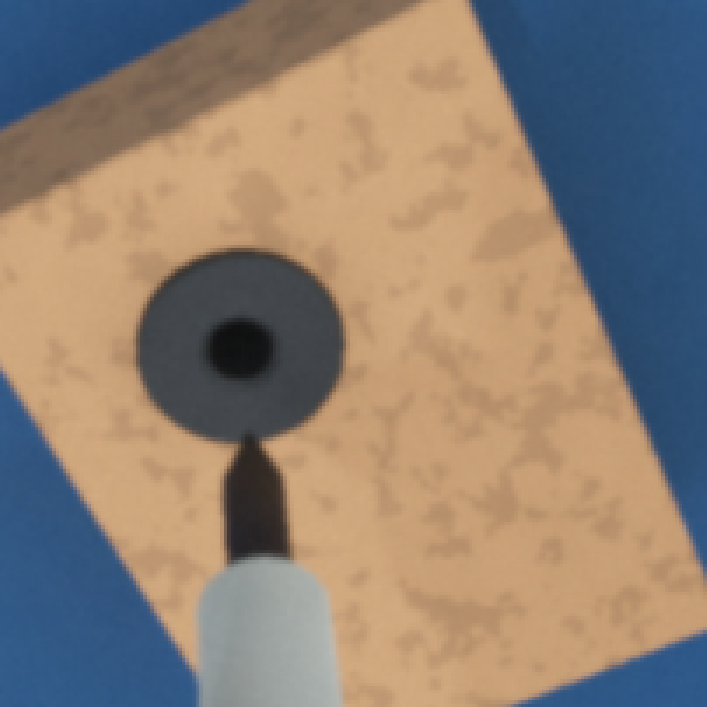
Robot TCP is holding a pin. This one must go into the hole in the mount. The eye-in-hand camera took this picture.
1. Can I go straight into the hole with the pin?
Yes. It's lined up and straight, so push it straight in.
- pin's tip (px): [249, 436]
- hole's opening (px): [241, 354]
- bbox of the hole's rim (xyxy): [207, 324, 274, 384]
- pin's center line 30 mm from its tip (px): [264, 625]
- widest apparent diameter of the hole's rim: 66 px
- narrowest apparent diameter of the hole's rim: 59 px
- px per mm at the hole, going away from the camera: 9.1
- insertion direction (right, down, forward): [-0.01, -0.61, 0.79]
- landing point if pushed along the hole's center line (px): [243, 353]
